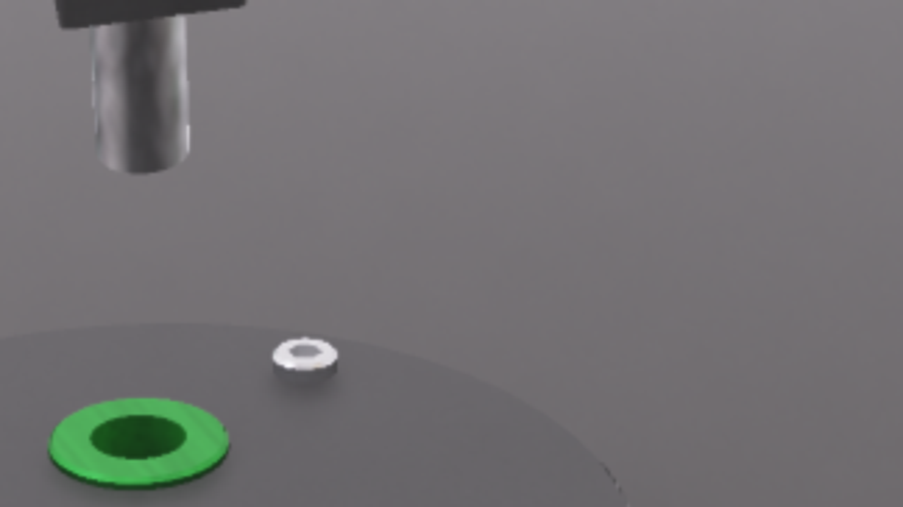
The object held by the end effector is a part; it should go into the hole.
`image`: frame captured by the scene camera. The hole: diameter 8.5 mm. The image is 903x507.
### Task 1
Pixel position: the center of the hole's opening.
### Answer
[138, 436]

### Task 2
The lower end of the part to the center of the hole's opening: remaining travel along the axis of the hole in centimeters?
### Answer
2.70 cm

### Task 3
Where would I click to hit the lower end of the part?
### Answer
[142, 149]

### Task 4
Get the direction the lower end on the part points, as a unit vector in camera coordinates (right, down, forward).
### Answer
[0.08, 0.76, 0.65]

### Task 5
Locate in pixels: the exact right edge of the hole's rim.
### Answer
[187, 435]

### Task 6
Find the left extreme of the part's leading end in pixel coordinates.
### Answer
[96, 151]

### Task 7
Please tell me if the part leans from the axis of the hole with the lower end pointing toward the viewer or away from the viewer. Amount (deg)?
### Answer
8 degrees away

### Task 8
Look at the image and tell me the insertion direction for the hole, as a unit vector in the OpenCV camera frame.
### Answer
[0.05, 0.84, 0.53]

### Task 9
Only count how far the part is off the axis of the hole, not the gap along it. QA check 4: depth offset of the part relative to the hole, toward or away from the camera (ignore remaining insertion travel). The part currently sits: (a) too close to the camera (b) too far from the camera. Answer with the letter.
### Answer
a

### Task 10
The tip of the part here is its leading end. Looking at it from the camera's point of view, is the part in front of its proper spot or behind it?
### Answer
front

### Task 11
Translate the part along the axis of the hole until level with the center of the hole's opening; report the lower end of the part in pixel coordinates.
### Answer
[148, 441]

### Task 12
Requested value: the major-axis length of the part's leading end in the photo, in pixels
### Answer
93

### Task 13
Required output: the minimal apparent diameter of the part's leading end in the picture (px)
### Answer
48

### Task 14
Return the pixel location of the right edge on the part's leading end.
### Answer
[189, 147]

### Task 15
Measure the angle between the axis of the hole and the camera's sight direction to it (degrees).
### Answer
63
